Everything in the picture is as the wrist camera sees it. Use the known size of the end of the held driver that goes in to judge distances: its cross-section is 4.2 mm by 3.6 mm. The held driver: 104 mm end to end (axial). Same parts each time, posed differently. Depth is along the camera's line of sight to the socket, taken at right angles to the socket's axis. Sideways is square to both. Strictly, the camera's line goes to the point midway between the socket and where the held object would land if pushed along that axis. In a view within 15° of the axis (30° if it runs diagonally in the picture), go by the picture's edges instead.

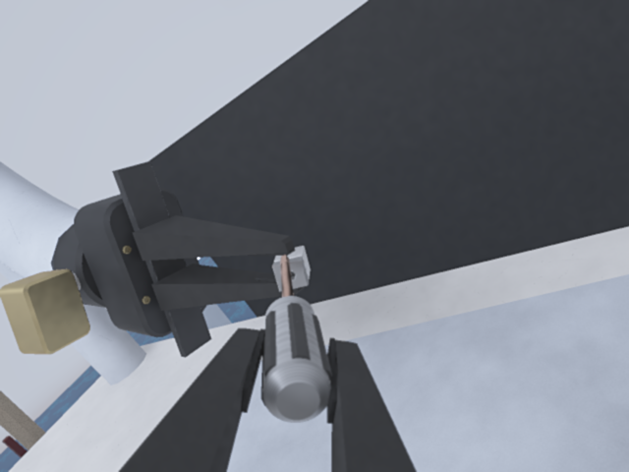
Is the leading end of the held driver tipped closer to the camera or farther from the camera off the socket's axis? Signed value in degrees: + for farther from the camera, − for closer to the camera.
2.8

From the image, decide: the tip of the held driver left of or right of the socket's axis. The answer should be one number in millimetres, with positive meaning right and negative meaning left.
-4.5

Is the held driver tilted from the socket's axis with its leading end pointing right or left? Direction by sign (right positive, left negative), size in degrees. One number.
-6.6
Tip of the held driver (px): (284, 259)
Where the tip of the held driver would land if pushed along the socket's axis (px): (284, 258)
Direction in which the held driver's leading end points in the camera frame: [-0.09, -0.26, 0.96]

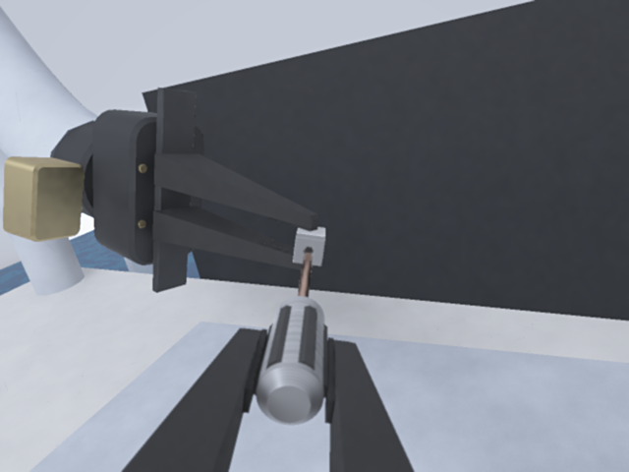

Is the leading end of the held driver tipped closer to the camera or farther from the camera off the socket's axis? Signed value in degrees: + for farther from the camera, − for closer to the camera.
0.0

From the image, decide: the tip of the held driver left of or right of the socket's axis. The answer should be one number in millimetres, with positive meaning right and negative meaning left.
0.0

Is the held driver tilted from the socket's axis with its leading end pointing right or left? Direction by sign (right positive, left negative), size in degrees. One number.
0.0
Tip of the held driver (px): (308, 256)
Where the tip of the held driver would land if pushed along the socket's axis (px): (308, 251)
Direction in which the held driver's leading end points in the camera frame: [0.03, -0.28, 0.96]

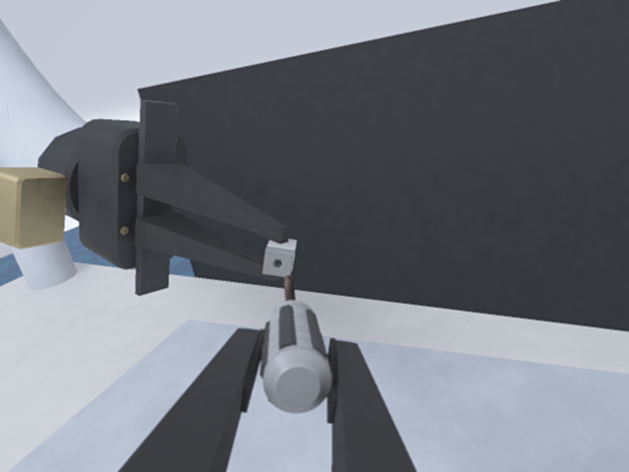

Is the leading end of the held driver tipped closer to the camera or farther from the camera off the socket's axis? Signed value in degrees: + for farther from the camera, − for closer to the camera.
10.3

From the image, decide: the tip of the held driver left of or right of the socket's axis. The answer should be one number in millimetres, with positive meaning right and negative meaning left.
6.7

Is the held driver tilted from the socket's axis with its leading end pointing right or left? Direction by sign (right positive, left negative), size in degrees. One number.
-3.7
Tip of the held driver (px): (288, 278)
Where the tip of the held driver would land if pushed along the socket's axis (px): (291, 266)
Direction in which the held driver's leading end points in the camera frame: [-0.08, -0.14, 0.99]

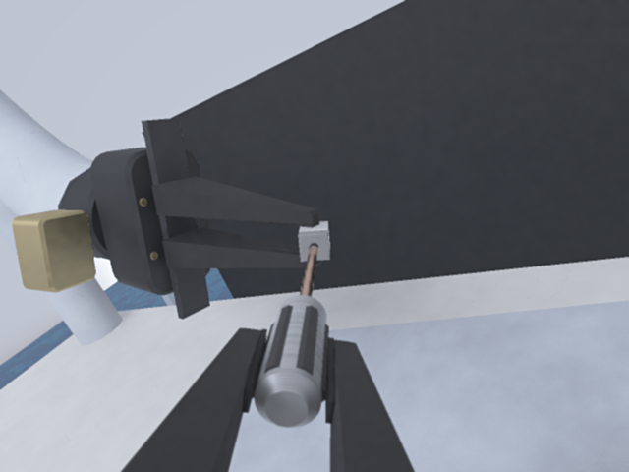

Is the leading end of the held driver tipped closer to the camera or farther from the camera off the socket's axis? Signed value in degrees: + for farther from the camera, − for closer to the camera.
-2.7

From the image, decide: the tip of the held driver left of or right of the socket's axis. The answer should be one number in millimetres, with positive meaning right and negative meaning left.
-0.1

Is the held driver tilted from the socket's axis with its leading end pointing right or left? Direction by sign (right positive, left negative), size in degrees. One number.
1.5
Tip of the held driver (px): (313, 249)
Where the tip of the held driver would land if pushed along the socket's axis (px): (314, 245)
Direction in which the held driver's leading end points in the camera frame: [0.06, -0.32, 0.95]

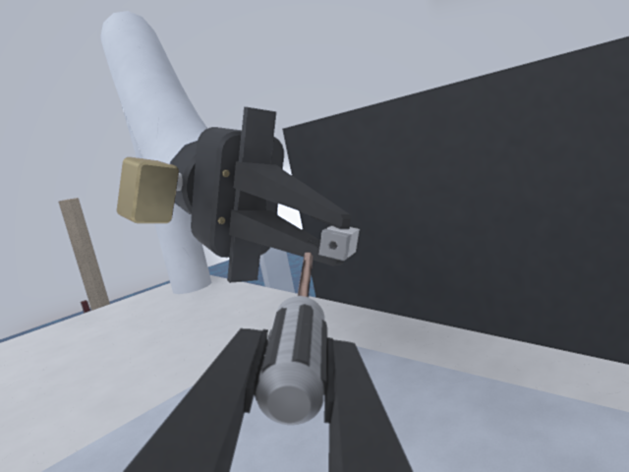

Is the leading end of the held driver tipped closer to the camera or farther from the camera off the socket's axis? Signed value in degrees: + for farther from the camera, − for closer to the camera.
13.0

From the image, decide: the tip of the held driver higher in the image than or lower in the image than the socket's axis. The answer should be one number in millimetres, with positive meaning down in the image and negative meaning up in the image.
-1.7

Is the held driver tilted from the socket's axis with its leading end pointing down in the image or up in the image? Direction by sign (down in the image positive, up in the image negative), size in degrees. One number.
-14.9
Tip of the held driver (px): (308, 256)
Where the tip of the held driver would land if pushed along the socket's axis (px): (327, 244)
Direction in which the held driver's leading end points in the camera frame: [0.03, -0.28, 0.96]

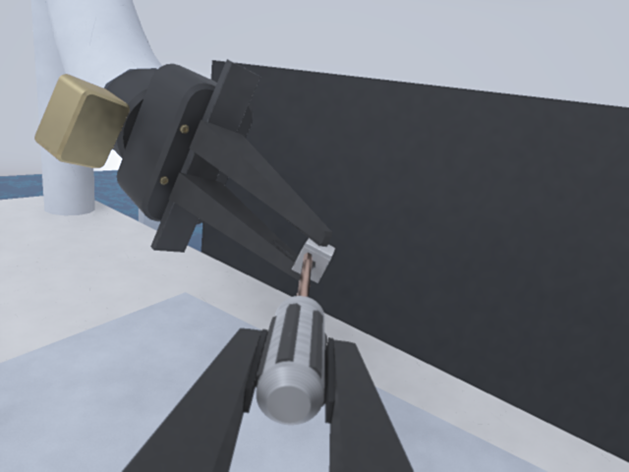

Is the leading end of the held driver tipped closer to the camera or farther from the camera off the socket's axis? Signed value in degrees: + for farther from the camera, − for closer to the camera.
0.0

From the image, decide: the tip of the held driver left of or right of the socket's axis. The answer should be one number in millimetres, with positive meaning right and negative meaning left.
-2.9

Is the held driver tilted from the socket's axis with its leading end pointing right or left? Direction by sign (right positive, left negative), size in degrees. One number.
-7.3
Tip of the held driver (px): (308, 256)
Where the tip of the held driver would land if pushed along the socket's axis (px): (308, 255)
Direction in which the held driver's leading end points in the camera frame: [0.03, -0.28, 0.96]

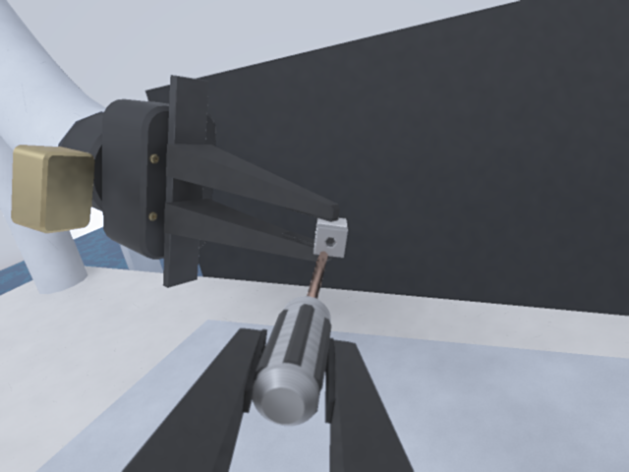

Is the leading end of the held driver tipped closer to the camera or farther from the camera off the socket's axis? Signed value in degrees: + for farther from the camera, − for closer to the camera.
-0.9

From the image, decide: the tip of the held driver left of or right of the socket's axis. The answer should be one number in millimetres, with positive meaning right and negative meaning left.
-3.2

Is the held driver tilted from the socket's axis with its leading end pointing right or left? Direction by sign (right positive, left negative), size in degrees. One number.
4.6
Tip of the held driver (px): (323, 254)
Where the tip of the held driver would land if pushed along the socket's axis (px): (323, 254)
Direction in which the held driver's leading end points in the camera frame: [0.11, -0.29, 0.95]

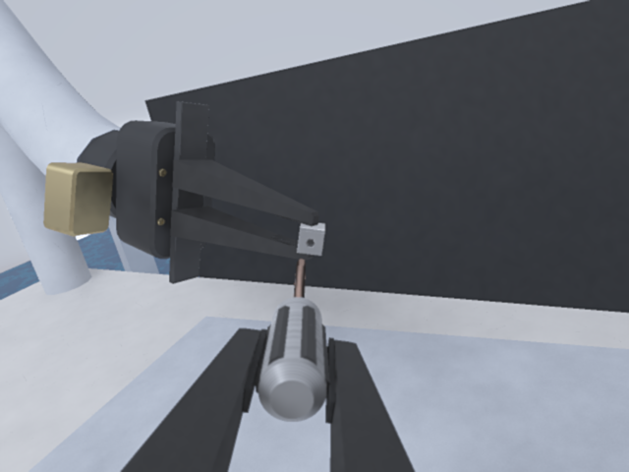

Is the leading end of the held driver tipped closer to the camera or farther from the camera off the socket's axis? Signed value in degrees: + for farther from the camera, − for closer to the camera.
1.9

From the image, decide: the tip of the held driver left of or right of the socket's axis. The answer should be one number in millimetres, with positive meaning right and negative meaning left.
-3.4

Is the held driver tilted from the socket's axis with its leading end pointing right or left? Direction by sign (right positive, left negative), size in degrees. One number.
-1.3
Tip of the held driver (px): (301, 262)
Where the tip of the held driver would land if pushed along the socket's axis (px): (304, 238)
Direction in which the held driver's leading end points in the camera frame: [-0.01, -0.24, 0.97]
